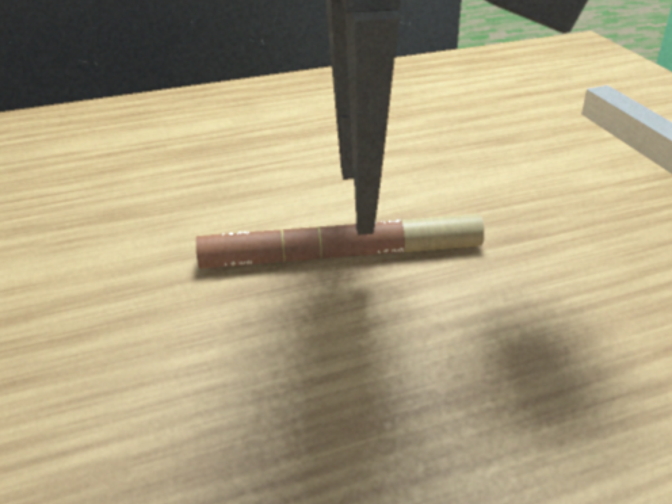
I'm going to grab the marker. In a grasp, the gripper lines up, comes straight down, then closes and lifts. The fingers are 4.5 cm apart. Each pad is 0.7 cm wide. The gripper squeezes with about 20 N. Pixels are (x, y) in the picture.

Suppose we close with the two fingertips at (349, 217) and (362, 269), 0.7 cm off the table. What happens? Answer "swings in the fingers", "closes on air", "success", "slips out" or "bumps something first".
success
